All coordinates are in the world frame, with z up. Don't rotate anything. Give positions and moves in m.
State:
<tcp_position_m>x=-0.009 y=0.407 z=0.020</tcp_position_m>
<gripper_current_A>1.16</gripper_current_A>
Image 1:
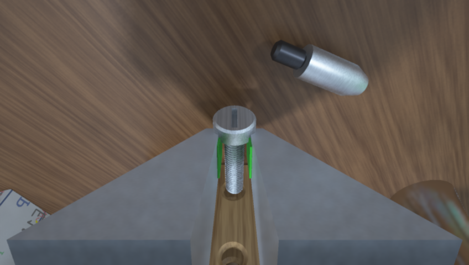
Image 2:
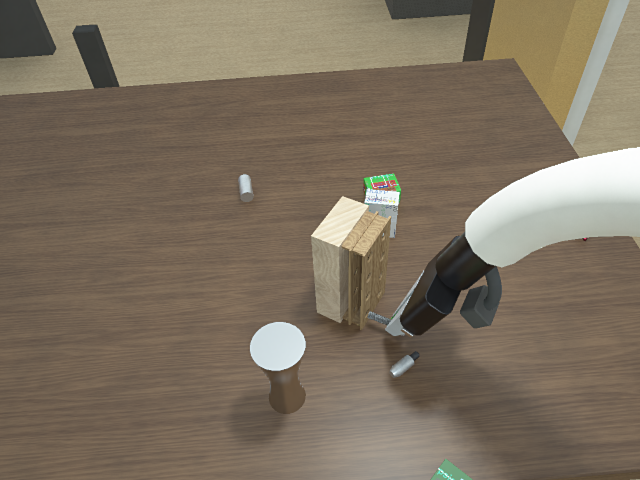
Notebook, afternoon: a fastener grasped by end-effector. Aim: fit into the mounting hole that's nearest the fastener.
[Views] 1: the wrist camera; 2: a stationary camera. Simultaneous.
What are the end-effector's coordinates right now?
x=-0.009 y=0.407 z=0.020
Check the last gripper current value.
1.16 A
